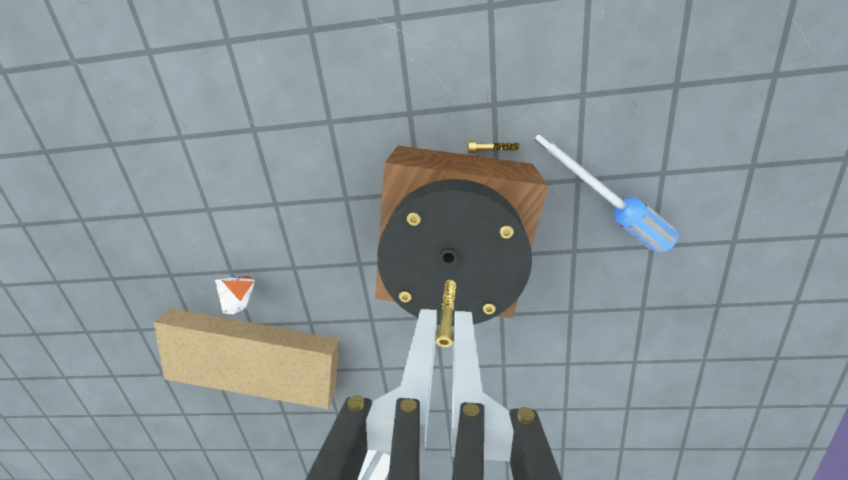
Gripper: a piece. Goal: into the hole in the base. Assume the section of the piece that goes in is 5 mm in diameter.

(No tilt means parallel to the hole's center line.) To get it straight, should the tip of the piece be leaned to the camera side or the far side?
Lean it 16.7° to the far side.
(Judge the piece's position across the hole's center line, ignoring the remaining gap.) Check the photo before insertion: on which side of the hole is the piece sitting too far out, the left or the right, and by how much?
The right, 1.6 mm
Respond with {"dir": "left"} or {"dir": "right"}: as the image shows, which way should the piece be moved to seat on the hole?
{"dir": "left"}
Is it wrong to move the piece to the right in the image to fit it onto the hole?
Yes
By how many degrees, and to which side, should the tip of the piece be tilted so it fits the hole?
2.6° to the left
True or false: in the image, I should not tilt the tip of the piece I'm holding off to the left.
False
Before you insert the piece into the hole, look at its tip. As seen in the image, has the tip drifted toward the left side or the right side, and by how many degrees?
The right side, 2.6 degrees
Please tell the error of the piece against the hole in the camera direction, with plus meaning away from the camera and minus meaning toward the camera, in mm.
+2.0 mm
